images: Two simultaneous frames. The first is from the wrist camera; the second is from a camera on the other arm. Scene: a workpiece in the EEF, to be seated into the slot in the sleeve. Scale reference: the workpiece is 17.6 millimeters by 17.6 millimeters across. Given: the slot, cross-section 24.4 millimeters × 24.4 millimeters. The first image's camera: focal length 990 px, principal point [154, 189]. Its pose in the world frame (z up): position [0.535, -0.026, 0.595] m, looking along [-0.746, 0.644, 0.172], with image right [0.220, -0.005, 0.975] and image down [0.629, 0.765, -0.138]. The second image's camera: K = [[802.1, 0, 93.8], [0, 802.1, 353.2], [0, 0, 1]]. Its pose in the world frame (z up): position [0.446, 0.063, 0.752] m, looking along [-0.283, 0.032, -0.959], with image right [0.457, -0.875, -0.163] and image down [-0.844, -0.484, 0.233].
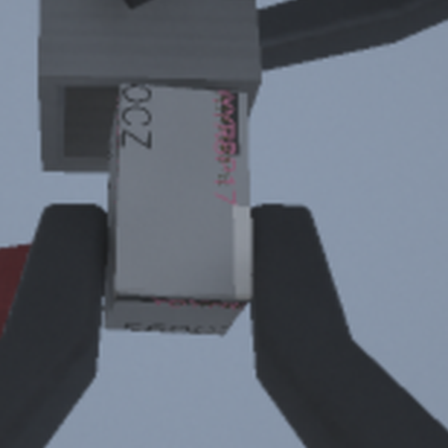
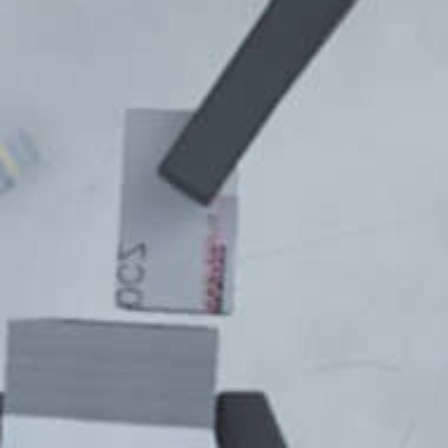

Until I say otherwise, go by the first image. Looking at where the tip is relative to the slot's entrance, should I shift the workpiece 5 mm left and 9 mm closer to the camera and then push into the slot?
Not yet. That move goes the wrong way. Twist the workpiece 3 degrees counterclockwise, as seen from its tail end. Shift the workpiece 5 mm left and 9 mm farther from the camera. Then slide it straight in.

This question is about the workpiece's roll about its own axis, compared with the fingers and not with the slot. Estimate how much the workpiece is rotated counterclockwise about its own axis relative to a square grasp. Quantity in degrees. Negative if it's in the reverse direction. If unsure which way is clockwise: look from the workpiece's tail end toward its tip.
-9
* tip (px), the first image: [175, 116]
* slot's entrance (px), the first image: [142, 130]
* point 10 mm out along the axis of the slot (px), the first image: [143, 188]
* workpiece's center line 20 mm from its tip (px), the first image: [174, 244]
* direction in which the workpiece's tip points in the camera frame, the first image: [0.01, -0.91, 0.41]
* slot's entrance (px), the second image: [122, 323]
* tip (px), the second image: [176, 312]
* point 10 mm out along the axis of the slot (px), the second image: [125, 263]
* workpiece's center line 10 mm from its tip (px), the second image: [180, 250]
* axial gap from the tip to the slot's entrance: 2 mm
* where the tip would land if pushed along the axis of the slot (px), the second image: [175, 327]
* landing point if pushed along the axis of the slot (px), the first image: [174, 102]
